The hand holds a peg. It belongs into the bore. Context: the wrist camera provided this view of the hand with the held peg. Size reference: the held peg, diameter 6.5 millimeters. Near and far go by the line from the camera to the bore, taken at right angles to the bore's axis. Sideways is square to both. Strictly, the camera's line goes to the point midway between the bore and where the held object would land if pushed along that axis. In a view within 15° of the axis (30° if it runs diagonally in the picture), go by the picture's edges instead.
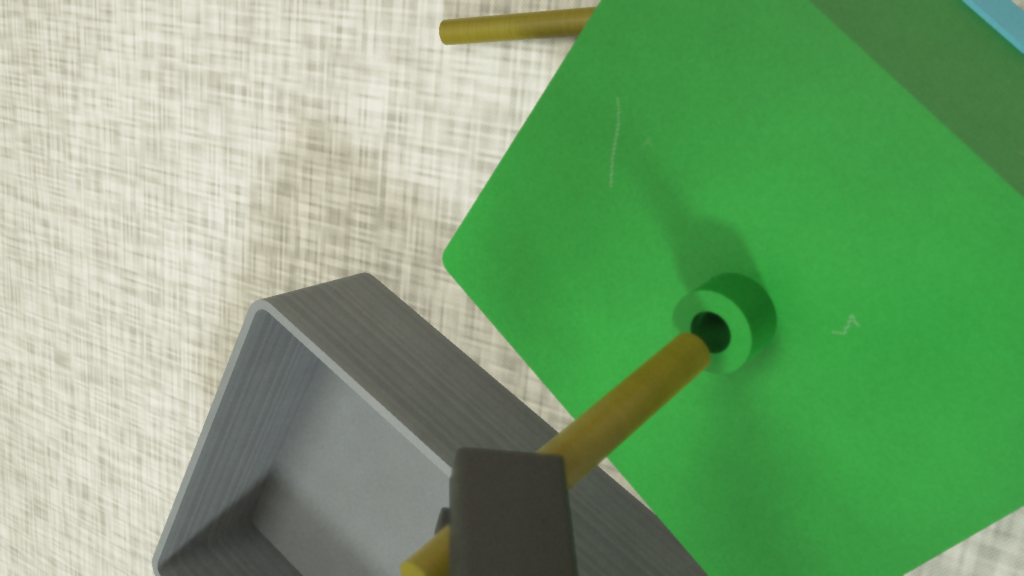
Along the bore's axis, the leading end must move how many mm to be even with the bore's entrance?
3.6 mm

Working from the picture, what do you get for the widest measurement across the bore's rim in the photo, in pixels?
45

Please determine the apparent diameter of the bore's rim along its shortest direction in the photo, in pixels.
36

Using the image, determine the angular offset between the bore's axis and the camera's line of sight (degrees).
36

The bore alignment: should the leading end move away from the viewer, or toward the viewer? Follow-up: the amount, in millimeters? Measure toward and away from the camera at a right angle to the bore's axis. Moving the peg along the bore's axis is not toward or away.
2.3 mm toward

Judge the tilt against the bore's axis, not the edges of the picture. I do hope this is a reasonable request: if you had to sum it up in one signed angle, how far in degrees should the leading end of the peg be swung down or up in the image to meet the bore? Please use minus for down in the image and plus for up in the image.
-3°

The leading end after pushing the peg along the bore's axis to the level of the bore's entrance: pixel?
[703, 343]

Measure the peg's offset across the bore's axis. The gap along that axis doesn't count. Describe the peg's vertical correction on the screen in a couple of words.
Move it up

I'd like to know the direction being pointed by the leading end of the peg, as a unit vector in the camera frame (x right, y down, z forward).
[0.67, -0.43, 0.61]

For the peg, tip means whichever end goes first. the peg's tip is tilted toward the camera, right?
yes

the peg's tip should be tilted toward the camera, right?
no

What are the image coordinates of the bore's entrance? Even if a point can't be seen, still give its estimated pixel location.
[710, 332]

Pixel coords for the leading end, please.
[691, 351]

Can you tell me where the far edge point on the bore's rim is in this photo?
[695, 343]

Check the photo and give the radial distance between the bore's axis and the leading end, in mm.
2.4
